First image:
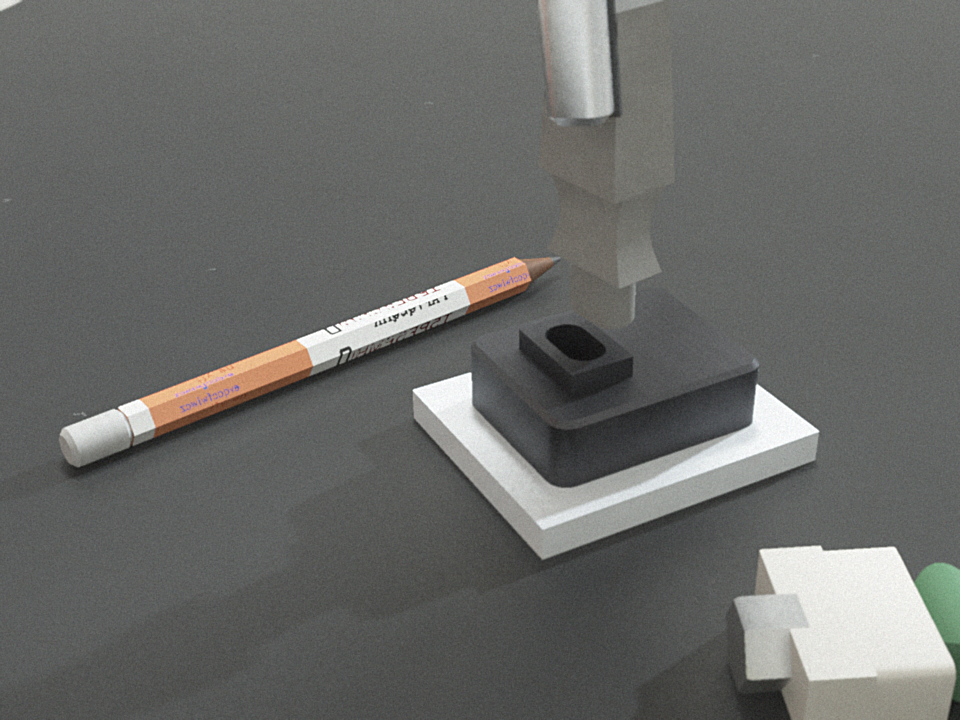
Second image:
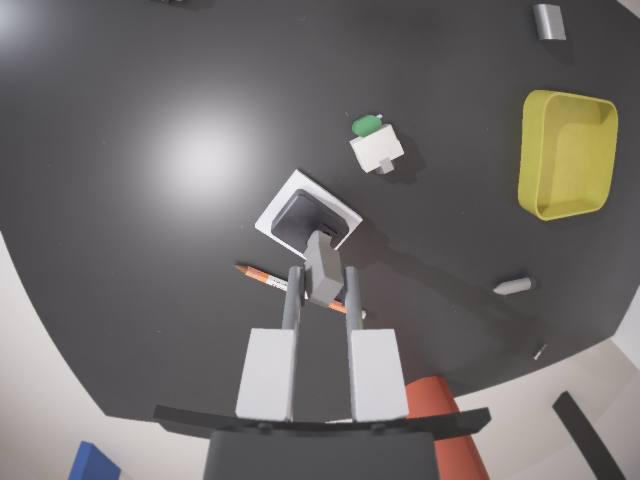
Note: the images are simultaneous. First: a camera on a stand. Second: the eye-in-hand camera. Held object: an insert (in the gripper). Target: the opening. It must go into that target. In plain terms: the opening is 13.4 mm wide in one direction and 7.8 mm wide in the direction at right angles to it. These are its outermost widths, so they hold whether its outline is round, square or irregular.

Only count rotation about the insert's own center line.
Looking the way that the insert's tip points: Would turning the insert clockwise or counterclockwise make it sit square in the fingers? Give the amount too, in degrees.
Counterclockwise, 30 degrees
